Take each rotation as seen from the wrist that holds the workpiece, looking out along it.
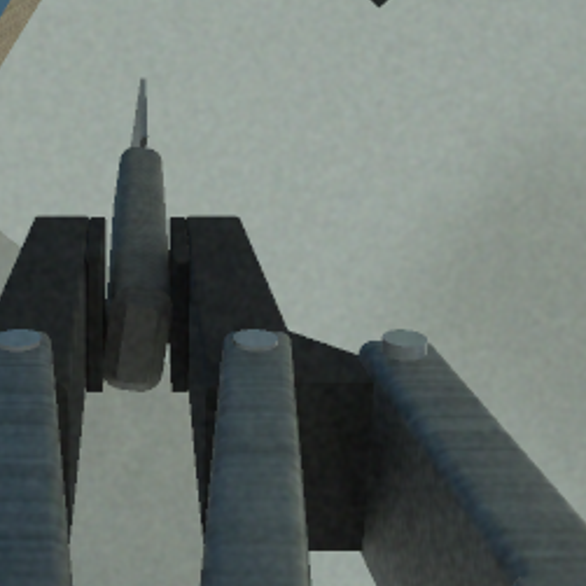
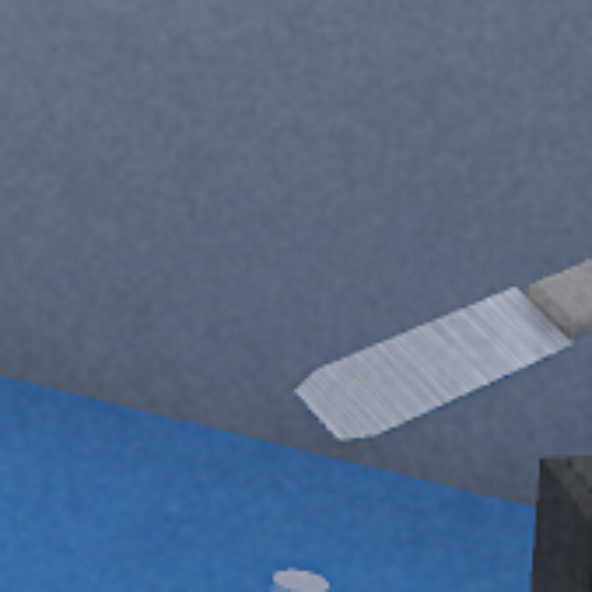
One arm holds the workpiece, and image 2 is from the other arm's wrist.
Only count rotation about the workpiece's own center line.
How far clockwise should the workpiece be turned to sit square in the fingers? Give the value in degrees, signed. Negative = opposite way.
-8
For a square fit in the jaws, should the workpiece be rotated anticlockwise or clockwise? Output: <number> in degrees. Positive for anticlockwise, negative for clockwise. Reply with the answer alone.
+8
